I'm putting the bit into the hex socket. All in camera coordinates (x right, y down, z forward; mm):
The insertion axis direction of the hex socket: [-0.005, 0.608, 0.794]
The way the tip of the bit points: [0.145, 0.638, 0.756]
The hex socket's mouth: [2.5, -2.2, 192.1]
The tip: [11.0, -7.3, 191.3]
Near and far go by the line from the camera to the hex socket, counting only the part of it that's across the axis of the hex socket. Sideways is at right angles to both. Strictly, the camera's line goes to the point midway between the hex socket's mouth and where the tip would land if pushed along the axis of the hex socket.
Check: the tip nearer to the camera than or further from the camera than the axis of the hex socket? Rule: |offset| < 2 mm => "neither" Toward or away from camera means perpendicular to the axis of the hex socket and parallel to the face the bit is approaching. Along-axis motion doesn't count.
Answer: Further

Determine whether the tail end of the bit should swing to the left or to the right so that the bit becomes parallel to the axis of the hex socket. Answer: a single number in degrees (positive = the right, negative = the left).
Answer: 9

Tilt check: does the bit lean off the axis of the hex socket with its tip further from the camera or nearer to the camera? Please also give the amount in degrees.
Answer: Nearer, 2°

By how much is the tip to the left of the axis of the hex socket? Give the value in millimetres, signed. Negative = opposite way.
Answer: -8.3
